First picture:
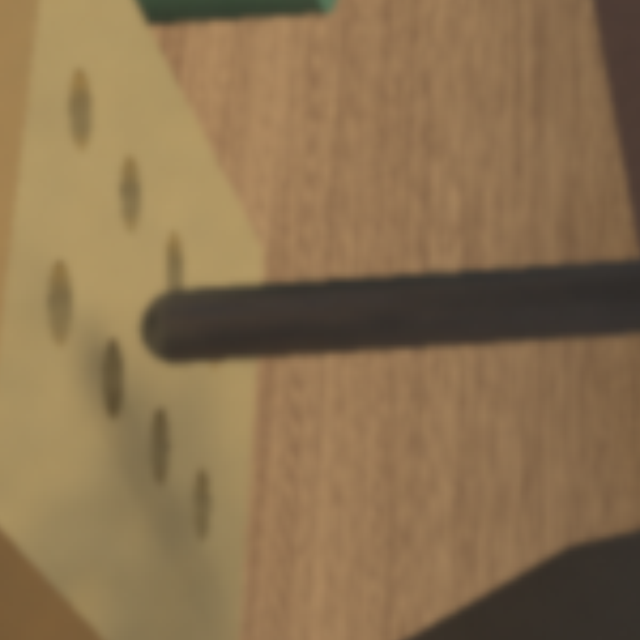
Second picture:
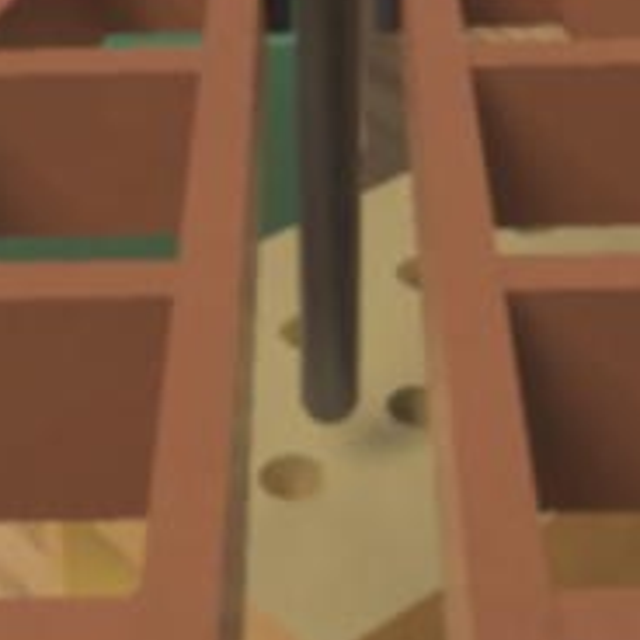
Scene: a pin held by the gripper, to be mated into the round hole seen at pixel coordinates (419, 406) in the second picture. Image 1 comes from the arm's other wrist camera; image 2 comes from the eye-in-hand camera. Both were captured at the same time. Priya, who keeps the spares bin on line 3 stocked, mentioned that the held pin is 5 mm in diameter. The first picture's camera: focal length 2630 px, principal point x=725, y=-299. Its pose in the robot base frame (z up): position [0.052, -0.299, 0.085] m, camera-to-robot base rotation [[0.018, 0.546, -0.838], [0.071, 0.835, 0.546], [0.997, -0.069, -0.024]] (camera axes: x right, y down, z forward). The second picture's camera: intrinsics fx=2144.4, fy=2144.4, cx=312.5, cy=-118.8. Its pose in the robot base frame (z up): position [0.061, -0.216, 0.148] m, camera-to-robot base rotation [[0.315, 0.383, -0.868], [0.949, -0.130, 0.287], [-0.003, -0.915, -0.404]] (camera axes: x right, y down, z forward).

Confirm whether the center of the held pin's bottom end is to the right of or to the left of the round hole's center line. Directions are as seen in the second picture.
Left
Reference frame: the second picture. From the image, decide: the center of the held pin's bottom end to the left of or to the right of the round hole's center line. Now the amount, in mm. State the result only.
7 mm left
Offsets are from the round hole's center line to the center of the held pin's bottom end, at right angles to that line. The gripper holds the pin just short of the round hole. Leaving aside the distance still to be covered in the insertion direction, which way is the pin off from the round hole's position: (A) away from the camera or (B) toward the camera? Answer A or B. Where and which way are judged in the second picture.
B
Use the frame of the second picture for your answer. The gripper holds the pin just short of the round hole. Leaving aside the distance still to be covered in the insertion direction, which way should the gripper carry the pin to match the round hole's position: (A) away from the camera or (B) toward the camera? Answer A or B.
A
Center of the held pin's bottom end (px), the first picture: x=141, y=328
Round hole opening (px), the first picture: x=113, y=379
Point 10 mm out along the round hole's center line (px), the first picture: x=255, y=369
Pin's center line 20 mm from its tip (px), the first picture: x=440, y=309
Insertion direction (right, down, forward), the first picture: [-1.00, 0.07, 0.02]
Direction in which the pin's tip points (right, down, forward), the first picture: [-1.00, 0.07, 0.02]
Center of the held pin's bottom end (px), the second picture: x=329, y=418
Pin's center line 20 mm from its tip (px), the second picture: x=329, y=206
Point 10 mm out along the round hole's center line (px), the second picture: x=421, y=307
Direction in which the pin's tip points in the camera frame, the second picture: [0.00, 0.91, 0.40]
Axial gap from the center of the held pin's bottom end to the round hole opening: 5 mm
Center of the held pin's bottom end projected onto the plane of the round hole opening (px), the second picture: x=329, y=464
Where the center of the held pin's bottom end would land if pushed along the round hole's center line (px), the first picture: x=72, y=332
